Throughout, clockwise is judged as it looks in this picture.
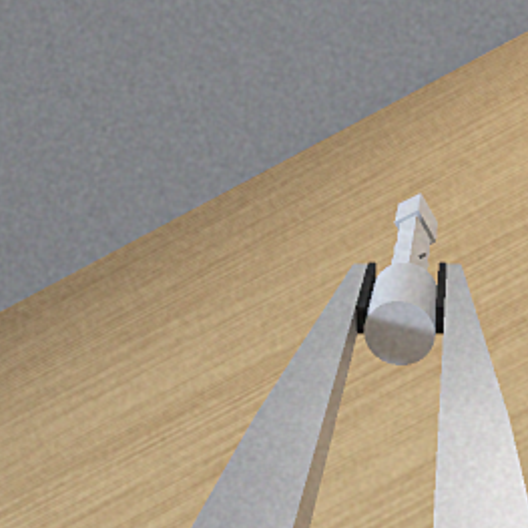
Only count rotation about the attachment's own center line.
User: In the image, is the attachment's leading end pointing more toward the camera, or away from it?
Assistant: Away

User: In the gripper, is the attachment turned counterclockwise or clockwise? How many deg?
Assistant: 27 degrees counterclockwise
